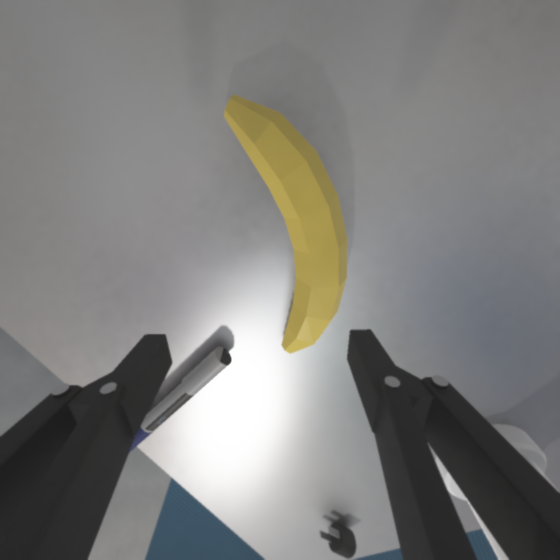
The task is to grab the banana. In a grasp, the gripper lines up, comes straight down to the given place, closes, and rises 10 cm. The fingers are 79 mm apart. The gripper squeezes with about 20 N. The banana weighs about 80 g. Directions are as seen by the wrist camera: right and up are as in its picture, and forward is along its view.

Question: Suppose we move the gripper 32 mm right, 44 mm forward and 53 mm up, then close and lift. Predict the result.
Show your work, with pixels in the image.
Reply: Open fingertips: (252, 242) and (383, 239)
Their height above the table: 8 mm
Way in: clear.
The fingers overlap it by 19 mm from their tips.
Width at the pads: 34 mm
Once gripped, the pads press on it about 5° from head-on.
Weight: about 80 g
Center of mass: (306, 245), 8 mm horizontally from the middle of where it's gripped
The pads can hold that.
Answer: It's held firmly, and lifts cleanly.
